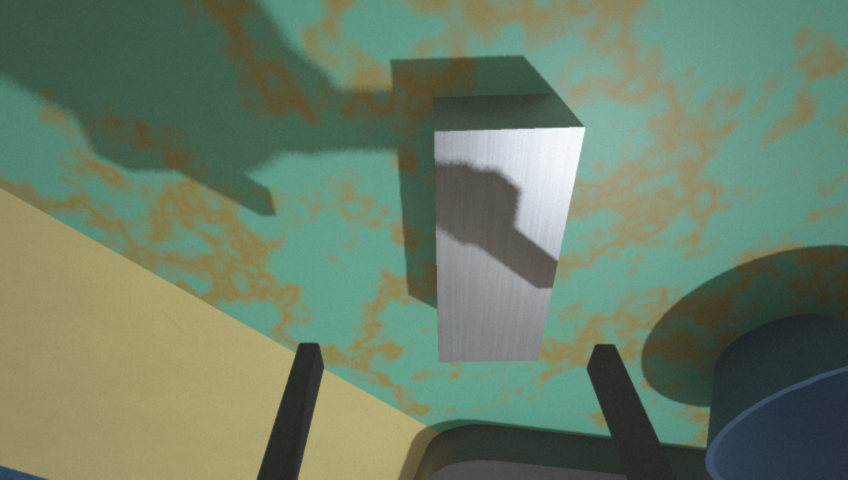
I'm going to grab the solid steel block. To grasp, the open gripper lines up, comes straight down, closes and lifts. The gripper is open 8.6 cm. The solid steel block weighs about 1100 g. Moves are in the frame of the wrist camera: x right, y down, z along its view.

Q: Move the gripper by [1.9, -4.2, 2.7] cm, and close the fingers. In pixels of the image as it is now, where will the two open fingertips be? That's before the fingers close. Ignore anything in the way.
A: [389, 226] and [612, 227]

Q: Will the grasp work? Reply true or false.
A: true
